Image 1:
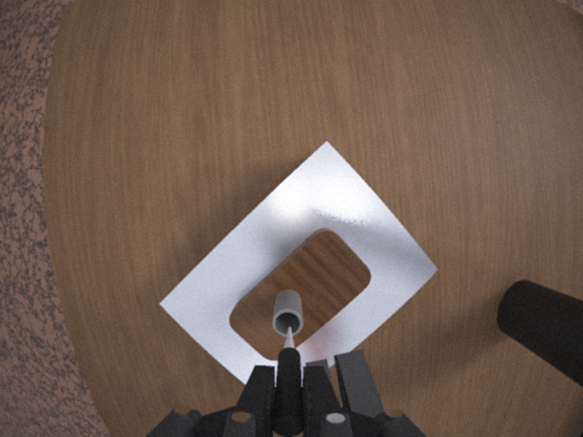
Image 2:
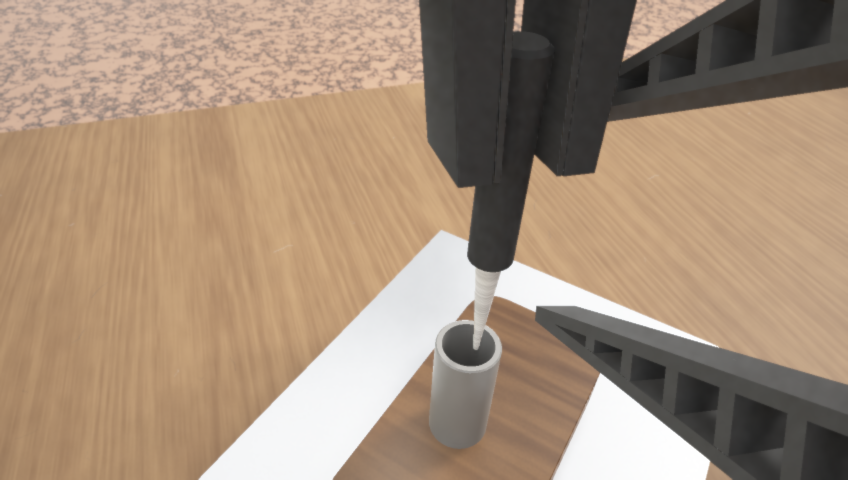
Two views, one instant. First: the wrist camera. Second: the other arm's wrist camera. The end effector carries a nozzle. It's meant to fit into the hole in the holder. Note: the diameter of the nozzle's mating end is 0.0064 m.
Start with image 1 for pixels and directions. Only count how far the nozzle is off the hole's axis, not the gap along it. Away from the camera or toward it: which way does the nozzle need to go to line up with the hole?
toward
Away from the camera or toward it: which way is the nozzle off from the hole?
away
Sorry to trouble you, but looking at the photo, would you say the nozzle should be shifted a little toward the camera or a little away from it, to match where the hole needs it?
toward
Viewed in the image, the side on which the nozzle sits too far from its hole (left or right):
Right
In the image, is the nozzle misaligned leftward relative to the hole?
No
